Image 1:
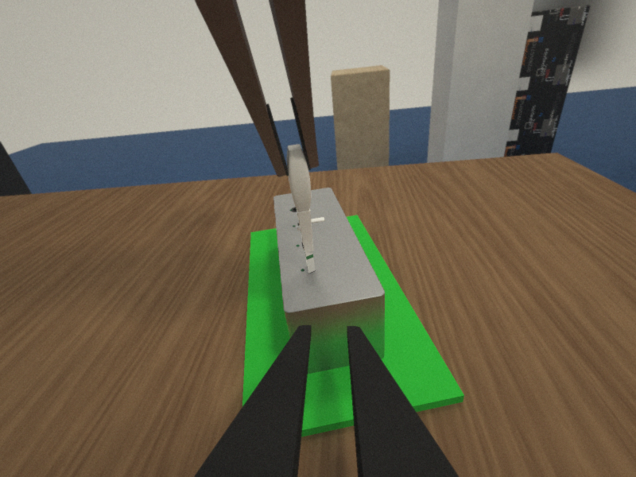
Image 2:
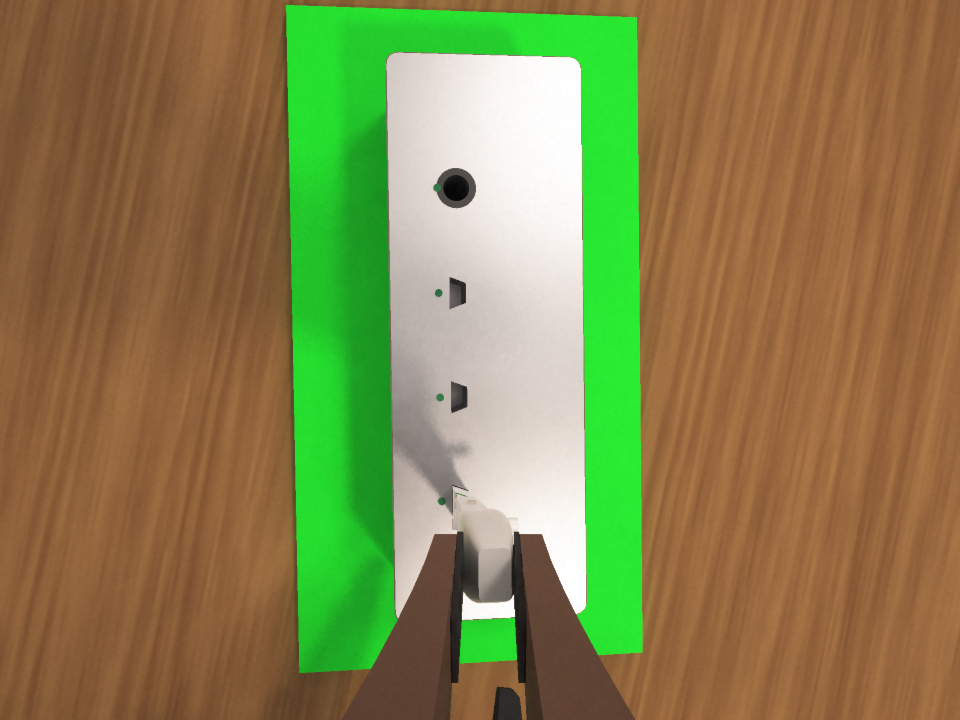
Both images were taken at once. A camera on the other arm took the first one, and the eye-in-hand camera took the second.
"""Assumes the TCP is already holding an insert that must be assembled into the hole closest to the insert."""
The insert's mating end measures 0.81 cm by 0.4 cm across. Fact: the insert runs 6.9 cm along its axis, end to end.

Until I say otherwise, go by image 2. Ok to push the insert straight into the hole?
Yes. It's lined up and straight, so guide it straight in.
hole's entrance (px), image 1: (311, 268)
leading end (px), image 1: (311, 268)
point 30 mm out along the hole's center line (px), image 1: (304, 222)
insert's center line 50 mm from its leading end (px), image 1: (299, 186)
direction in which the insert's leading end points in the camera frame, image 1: [0.10, 0.85, 0.51]
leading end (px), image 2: (460, 501)
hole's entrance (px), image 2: (460, 500)
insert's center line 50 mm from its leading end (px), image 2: (482, 548)
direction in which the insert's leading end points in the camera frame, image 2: [-0.12, -0.02, 0.99]
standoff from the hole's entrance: 0 mm
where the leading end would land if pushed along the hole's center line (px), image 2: (460, 500)
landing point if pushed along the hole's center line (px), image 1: (311, 269)
